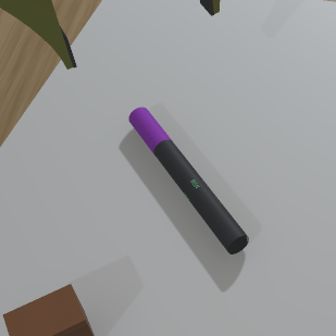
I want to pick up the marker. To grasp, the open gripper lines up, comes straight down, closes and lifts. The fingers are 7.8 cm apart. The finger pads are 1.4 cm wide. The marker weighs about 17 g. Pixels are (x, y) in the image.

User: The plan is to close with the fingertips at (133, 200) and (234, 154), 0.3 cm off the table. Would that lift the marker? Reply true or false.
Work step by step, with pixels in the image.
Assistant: Way in: clear.
The fingers overlap it by 1.3 cm from their tips.
Width at the pads: 1.6 cm
Once gripped, the pads press on it head-on.
Weight: about 17 g
Center of mass: (184, 174), 0.2 cm horizontally from the middle of where it's gripped
The pads can hold that.
Answer: true
